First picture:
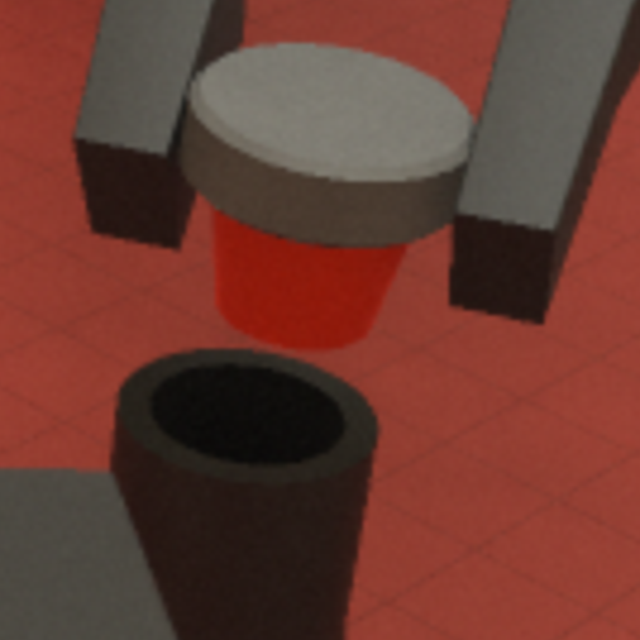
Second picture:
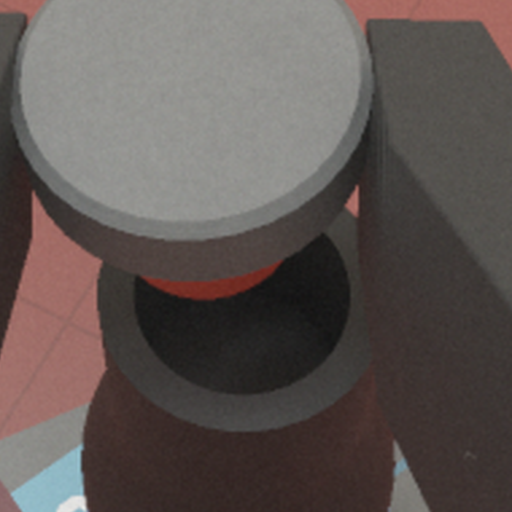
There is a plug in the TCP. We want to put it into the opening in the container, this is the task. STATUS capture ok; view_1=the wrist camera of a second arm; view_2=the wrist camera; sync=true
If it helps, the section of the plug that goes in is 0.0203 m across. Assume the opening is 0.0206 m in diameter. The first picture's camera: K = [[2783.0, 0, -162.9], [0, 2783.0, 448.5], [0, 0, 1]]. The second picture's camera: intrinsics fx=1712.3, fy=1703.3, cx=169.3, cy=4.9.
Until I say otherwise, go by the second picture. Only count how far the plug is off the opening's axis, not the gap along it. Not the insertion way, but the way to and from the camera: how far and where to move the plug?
1.0 mm closer to the camera

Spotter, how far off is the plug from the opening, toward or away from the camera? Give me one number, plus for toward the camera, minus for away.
-1.0 mm

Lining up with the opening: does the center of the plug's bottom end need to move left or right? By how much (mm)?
right, 3.4 mm
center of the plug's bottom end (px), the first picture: (293, 308)
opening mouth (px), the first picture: (247, 413)
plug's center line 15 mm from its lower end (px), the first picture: (319, 179)
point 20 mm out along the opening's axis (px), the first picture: (271, 245)
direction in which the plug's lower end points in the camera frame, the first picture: [-0.08, 0.83, 0.55]
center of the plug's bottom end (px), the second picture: (205, 215)
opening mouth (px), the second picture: (241, 292)
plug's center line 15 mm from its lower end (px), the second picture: (195, 127)
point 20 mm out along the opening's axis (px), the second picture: (244, 192)
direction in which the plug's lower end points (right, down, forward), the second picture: [0.07, 0.58, 0.81]
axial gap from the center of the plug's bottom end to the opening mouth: 13.9 mm
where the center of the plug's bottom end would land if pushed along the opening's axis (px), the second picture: (206, 282)
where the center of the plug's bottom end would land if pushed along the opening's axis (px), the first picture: (276, 424)
